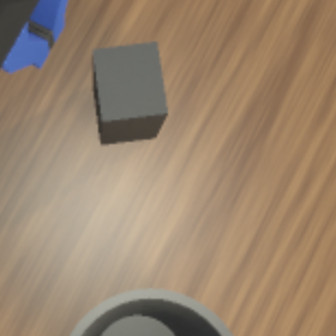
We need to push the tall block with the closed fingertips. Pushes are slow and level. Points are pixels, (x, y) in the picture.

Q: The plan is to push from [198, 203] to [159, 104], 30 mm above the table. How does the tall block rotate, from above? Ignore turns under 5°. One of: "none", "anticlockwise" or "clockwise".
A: anticlockwise

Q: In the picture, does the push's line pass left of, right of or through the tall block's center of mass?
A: Right of it

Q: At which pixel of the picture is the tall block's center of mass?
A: [126, 97]

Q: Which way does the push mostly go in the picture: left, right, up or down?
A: up
